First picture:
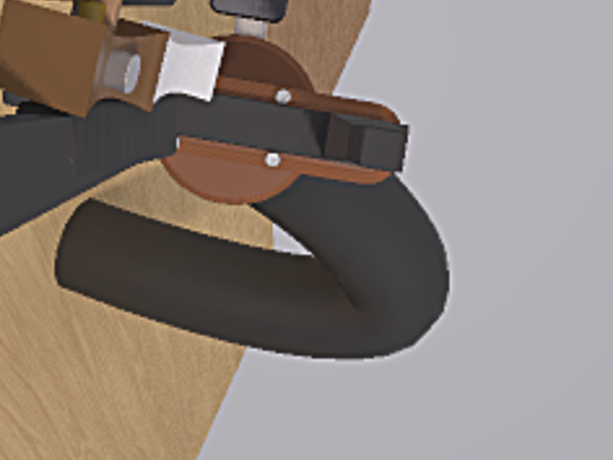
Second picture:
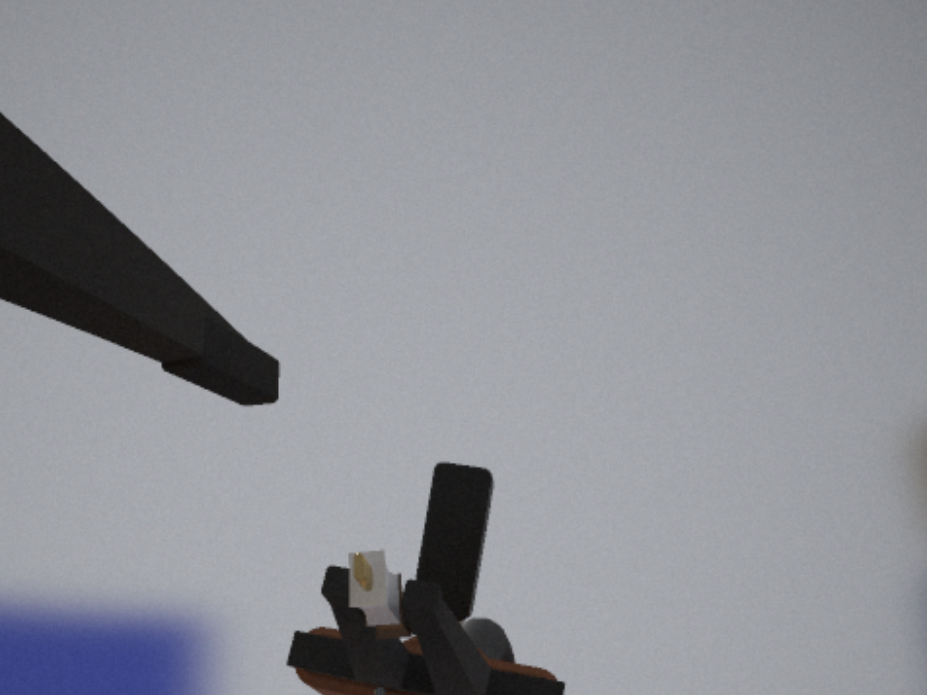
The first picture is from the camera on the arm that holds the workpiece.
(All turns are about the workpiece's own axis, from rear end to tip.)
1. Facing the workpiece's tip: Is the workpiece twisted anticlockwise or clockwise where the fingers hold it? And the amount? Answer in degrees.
15° anticlockwise
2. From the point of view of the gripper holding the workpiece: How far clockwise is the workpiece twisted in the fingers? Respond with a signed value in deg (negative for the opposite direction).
+15
